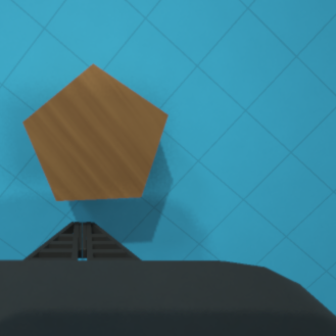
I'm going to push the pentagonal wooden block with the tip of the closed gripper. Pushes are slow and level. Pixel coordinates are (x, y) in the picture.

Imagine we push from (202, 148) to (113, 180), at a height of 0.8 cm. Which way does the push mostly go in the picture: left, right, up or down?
left

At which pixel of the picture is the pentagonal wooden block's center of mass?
(94, 136)

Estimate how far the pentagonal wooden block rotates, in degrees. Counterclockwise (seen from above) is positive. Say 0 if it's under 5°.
-38
